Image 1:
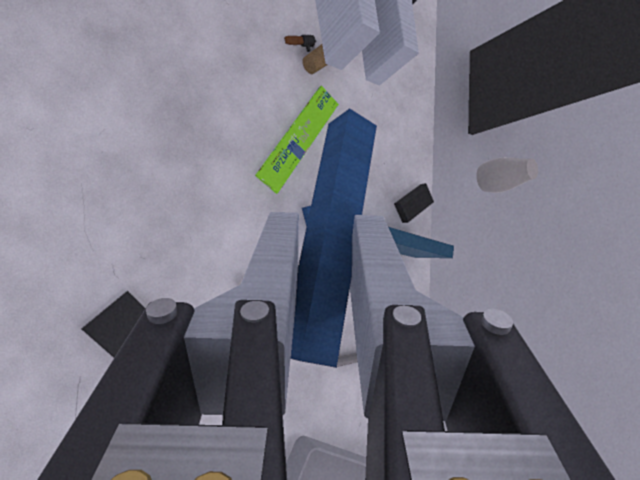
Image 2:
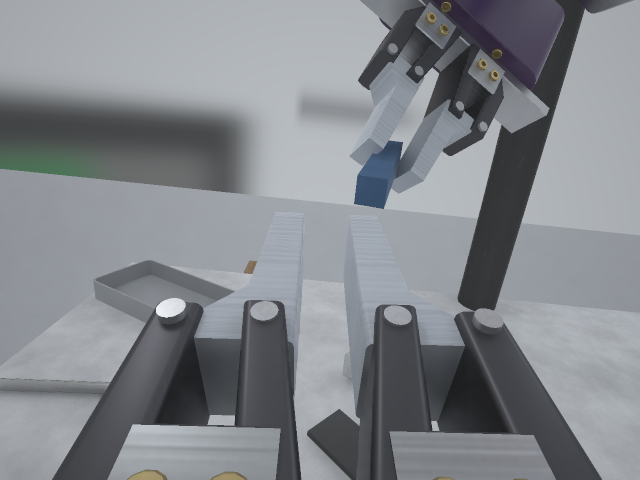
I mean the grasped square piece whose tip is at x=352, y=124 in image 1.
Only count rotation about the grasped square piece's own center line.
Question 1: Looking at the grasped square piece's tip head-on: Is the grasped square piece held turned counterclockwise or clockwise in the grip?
counterclockwise

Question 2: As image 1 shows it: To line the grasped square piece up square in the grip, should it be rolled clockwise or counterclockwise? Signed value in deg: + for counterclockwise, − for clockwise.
+32.4

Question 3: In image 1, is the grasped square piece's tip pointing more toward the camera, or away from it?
away

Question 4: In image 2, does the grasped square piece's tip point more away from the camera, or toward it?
toward

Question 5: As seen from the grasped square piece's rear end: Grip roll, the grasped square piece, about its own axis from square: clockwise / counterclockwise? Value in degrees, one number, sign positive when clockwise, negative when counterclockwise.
+32.4
